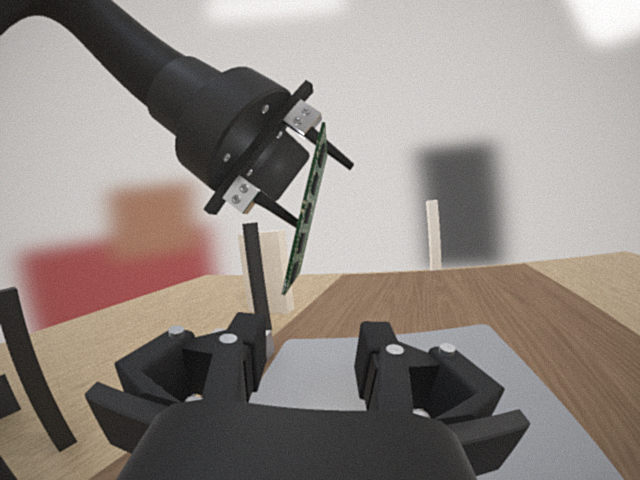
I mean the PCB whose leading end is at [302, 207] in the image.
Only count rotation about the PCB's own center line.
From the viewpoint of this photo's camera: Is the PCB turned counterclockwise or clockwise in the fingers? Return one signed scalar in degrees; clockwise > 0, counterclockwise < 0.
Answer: -24.6

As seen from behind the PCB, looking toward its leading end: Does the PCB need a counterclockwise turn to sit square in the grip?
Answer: Yes

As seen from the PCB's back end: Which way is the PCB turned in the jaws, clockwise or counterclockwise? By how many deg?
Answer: Clockwise, 24.6°
